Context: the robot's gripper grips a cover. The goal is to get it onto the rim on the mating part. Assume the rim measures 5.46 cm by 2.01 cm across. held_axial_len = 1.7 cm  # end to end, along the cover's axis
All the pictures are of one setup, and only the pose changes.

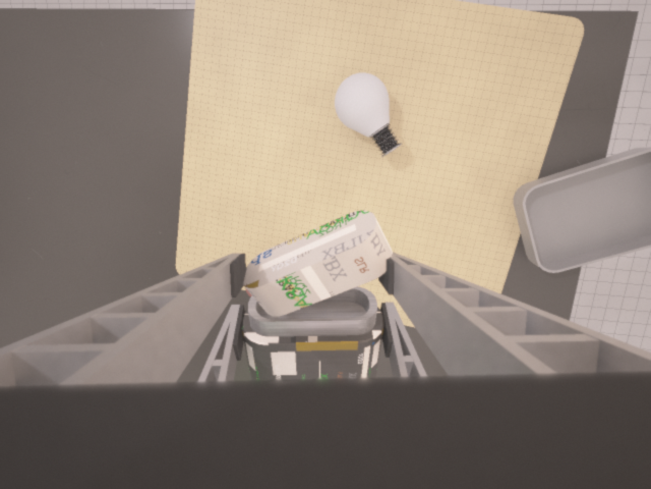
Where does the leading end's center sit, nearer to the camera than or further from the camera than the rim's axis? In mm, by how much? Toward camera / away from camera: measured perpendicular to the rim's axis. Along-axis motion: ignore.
further, 0.3 mm
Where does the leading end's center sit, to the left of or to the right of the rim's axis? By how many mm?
right, 5.4 mm
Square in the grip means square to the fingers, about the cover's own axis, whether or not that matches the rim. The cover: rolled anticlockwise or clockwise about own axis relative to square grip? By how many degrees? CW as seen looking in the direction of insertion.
0°
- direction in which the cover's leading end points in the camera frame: [0.45, 0.72, 0.53]

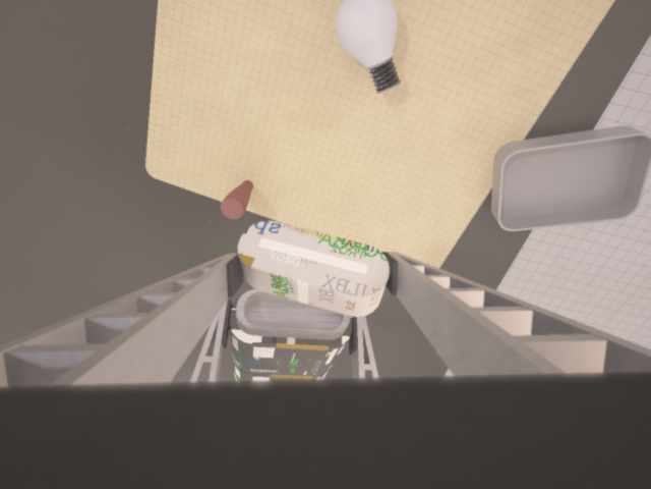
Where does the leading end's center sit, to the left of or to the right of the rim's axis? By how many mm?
right, 3.9 mm
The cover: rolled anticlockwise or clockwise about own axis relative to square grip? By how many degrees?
clockwise, 18°
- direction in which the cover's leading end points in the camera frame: [-0.03, 0.58, 0.82]

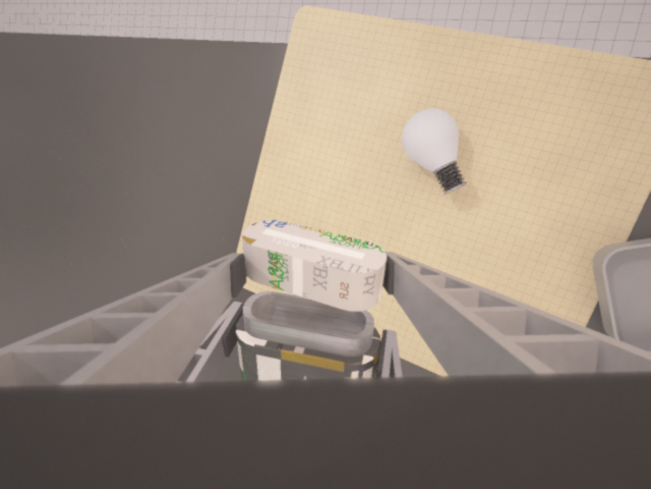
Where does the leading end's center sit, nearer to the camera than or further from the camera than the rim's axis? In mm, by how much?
further, 4.8 mm
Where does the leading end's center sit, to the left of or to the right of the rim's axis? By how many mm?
right, 1.1 mm
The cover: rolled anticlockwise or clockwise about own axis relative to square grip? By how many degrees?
clockwise, 26°
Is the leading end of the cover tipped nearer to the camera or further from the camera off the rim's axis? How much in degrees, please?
0°
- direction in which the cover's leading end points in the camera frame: [-0.04, 0.86, 0.51]

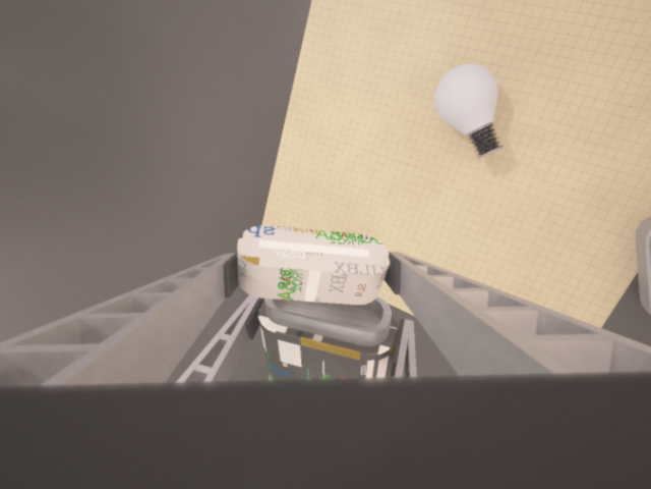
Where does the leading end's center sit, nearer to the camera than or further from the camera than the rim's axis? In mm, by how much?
further, 1.9 mm
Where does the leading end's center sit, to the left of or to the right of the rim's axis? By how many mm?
left, 6.6 mm
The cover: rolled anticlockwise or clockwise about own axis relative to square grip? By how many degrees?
0°
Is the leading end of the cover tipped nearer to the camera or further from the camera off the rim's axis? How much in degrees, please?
further, 3°
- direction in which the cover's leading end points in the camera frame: [-0.15, 0.74, 0.65]

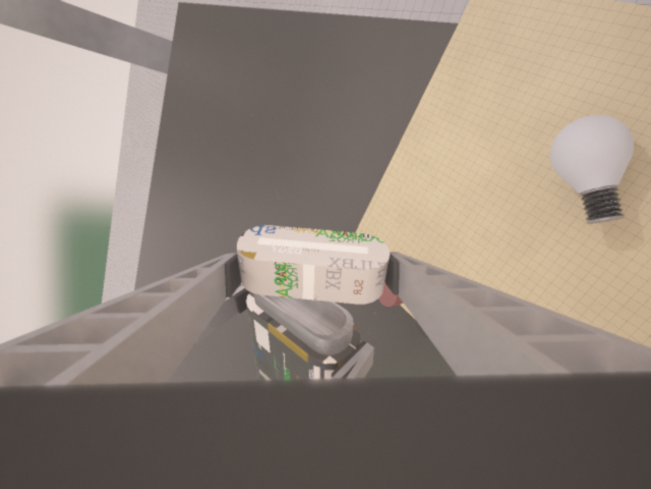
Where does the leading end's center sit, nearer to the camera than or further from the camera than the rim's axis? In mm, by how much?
nearer, 7.2 mm
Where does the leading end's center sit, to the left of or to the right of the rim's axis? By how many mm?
right, 5.3 mm
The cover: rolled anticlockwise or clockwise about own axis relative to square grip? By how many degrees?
clockwise, 7°
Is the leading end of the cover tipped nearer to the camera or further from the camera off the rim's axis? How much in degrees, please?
further, 1°
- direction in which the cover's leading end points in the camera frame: [-0.04, 0.81, 0.59]

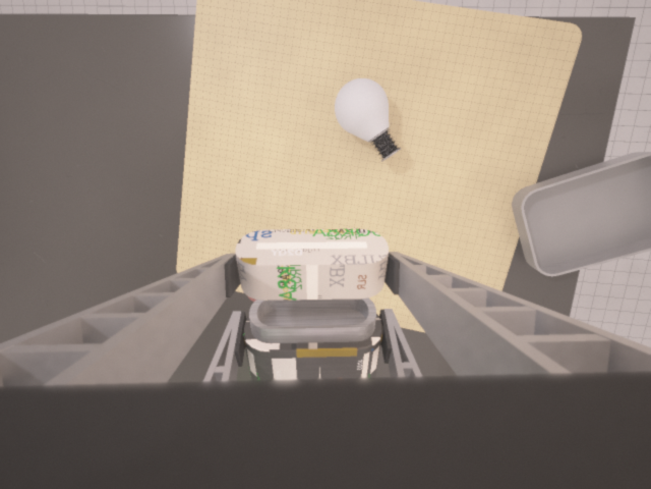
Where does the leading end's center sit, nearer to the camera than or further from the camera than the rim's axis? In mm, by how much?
0.0 mm
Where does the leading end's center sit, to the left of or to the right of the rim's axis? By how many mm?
0.0 mm
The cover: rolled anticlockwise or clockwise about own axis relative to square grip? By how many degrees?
0°
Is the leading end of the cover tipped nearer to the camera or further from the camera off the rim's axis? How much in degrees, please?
0°
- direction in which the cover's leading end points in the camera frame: [-0.01, 0.81, 0.58]

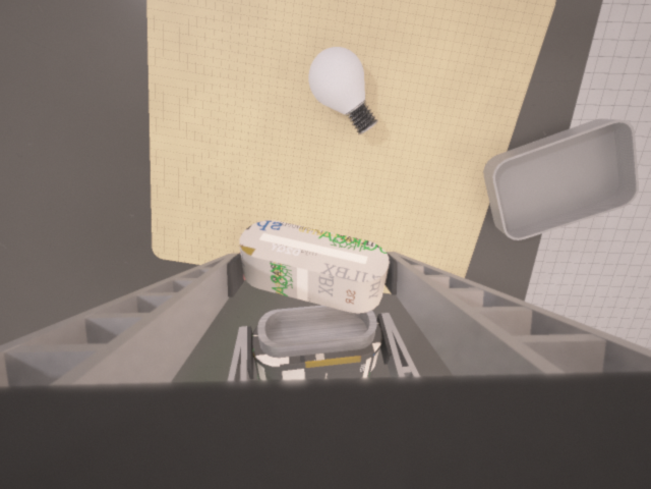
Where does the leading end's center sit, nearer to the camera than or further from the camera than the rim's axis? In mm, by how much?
further, 1.2 mm
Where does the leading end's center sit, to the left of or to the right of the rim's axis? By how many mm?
left, 2.8 mm
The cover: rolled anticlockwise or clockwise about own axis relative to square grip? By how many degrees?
clockwise, 18°
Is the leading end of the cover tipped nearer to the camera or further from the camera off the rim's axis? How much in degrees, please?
nearer, 3°
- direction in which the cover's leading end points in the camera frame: [-0.04, 0.75, 0.66]

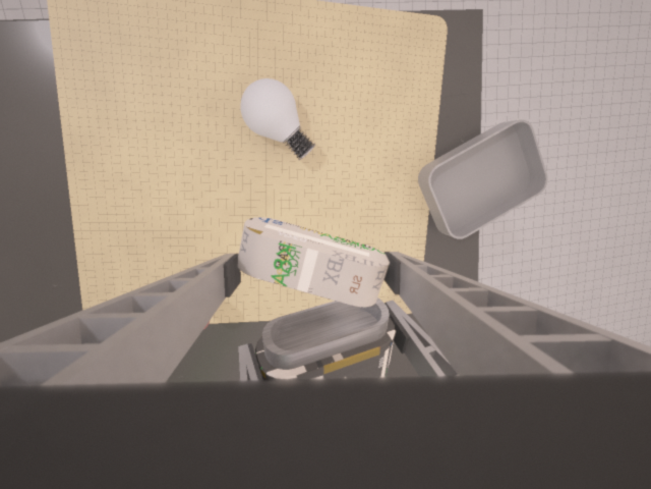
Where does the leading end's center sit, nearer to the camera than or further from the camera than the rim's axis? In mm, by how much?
further, 6.1 mm
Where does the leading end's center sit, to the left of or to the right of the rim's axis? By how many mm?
left, 8.3 mm
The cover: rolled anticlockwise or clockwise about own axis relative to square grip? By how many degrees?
clockwise, 9°
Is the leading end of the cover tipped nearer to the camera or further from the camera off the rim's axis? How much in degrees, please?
nearer, 16°
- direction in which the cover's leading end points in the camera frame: [-0.25, 0.91, 0.33]
